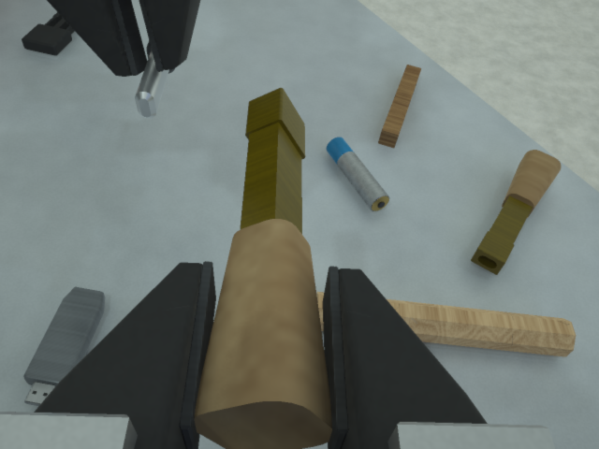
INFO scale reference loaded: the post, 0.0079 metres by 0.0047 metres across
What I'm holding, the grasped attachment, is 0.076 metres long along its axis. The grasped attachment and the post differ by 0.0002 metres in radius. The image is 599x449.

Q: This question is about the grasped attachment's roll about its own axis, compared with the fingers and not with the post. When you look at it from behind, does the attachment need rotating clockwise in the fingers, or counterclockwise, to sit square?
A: clockwise
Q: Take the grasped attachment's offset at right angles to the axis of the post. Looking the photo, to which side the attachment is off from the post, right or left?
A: Right
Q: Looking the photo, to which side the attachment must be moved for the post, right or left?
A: Left
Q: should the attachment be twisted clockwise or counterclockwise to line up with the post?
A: clockwise
